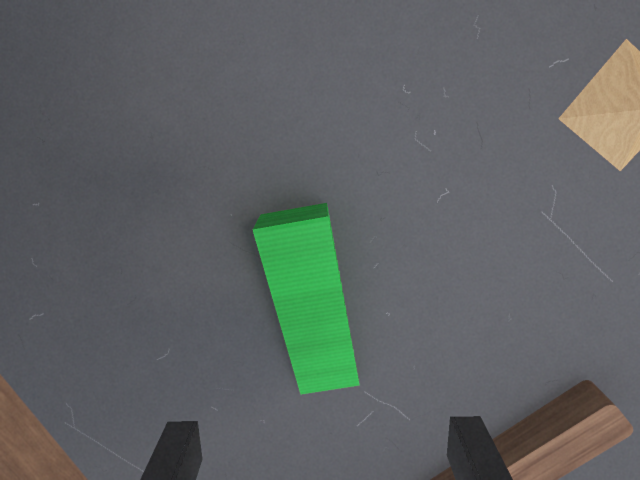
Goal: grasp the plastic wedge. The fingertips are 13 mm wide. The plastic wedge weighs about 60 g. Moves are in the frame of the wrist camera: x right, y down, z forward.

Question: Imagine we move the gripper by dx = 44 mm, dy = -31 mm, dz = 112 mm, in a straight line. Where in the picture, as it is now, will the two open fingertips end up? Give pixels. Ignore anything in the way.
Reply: [340, 286] and [468, 284]

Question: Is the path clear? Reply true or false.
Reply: false
